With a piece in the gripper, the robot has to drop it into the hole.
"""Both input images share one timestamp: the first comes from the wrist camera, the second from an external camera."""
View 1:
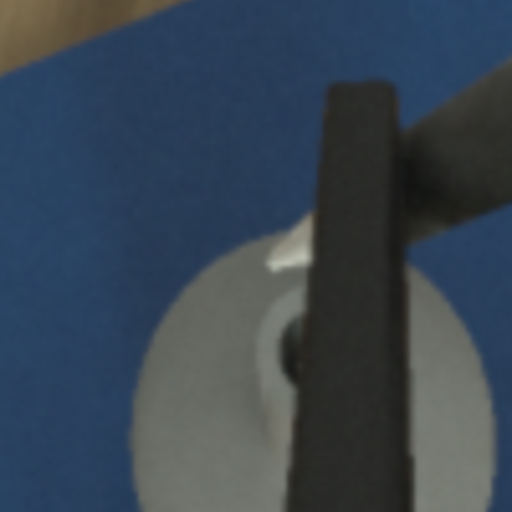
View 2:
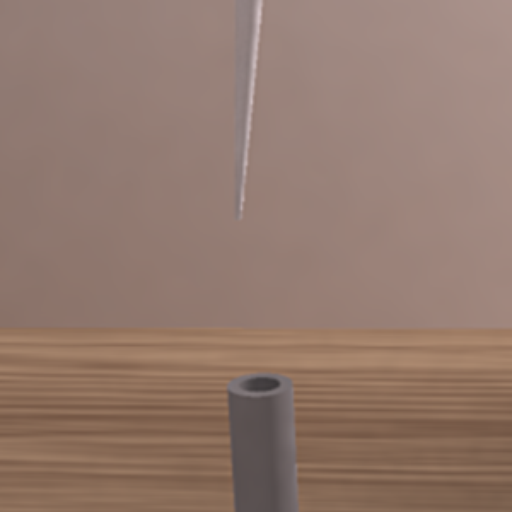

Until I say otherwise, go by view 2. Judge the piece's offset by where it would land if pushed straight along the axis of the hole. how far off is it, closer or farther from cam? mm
closer, 4.2 mm

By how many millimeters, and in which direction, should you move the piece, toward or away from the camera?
4.2 mm away from the camera

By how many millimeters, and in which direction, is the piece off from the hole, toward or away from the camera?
4.2 mm toward the camera

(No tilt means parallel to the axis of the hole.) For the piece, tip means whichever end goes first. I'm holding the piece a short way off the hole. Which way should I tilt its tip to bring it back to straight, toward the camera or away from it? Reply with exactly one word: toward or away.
away

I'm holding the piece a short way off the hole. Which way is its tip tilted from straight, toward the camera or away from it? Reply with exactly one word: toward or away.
toward

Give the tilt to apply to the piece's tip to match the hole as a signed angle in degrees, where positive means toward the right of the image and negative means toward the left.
+5.9°

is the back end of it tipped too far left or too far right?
right

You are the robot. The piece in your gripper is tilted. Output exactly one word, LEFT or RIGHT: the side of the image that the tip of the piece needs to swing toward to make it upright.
RIGHT

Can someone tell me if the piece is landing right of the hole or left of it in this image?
It's landing left of it.

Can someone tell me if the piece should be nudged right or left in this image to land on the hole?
It should be nudged right.

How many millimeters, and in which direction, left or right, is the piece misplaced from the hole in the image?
2.6 mm, left
